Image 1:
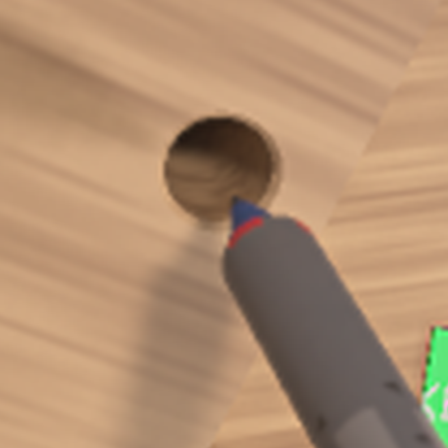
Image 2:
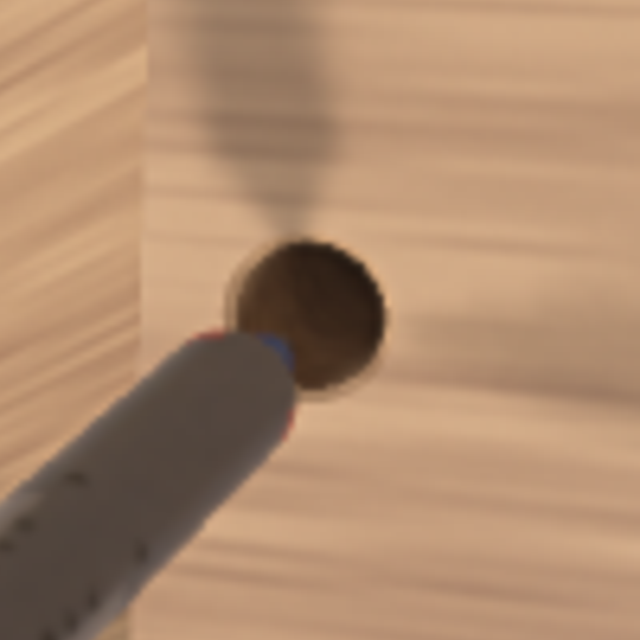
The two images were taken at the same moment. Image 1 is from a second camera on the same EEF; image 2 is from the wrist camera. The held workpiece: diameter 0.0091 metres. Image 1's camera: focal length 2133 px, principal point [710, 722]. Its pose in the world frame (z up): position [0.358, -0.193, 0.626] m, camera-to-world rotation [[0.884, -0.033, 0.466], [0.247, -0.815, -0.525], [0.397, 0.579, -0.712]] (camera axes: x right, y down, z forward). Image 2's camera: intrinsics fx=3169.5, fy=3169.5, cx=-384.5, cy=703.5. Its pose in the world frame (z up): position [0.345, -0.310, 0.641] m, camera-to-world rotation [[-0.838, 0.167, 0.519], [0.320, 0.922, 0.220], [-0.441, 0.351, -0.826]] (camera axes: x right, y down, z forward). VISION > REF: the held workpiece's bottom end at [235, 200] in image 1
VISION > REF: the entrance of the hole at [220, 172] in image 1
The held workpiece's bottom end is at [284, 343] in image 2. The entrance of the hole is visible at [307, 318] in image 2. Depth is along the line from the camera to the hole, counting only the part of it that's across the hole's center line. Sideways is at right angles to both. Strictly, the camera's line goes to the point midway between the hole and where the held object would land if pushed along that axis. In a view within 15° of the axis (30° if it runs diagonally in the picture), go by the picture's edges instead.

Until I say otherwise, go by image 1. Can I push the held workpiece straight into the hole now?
Yes. It's lined up and straight, so push it straight in.
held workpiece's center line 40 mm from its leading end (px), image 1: [352, 401]
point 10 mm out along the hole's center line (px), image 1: [245, 215]
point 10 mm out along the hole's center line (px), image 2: [268, 356]
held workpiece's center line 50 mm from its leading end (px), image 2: [38, 578]
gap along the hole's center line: 7 mm
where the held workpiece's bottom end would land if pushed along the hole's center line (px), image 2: [309, 319]
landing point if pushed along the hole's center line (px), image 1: [219, 172]
